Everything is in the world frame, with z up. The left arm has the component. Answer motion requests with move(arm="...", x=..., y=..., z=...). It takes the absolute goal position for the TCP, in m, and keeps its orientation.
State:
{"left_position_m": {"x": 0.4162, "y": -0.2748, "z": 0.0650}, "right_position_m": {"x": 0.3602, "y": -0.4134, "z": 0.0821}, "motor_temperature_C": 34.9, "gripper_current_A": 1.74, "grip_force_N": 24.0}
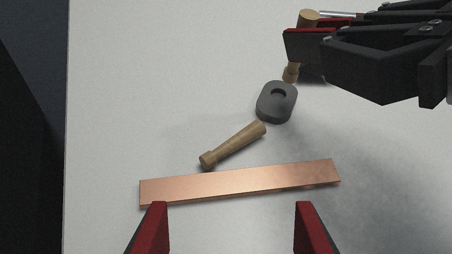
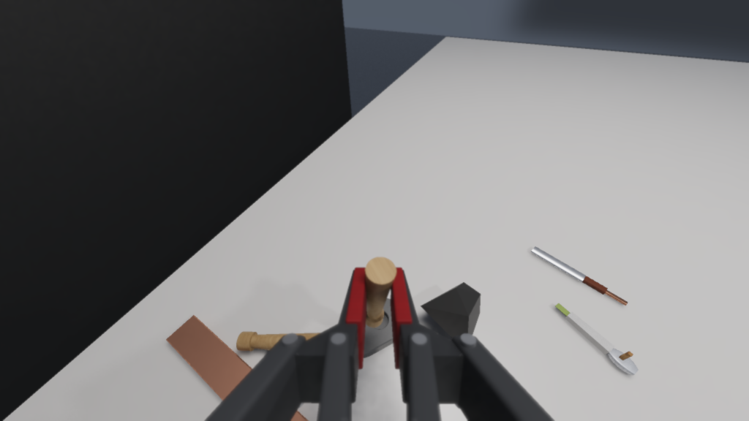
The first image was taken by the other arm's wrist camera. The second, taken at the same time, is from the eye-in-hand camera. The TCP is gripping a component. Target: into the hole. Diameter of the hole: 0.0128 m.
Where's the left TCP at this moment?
{"x": 0.4162, "y": -0.2748, "z": 0.0650}

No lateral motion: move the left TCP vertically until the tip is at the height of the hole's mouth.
move(arm="left", x=0.4162, y=-0.2748, z=0.0404)
